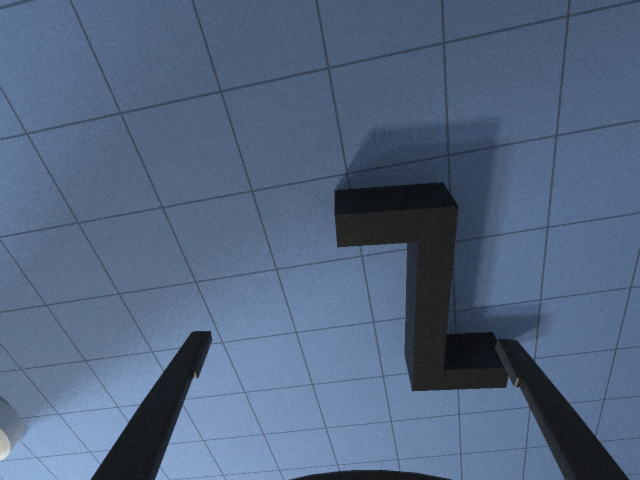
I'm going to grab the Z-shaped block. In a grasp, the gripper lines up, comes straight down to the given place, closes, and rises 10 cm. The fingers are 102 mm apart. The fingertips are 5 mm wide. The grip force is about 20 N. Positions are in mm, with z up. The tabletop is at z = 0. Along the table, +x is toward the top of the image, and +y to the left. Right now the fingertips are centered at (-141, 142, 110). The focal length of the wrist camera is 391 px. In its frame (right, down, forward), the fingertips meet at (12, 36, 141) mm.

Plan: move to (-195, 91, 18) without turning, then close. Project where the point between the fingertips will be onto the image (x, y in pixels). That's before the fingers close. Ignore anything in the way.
(424, 297)

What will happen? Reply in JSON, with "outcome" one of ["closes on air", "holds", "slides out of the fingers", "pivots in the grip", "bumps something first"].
{"outcome": "holds"}

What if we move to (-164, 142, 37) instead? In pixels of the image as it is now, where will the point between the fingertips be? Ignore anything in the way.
(345, 273)

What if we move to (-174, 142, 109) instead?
(349, 396)

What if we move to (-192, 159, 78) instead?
(311, 366)

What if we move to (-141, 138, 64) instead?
(358, 266)

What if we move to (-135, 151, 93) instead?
(329, 294)

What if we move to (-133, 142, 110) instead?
(353, 322)

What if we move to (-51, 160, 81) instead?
(304, 54)

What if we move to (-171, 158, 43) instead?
(315, 289)
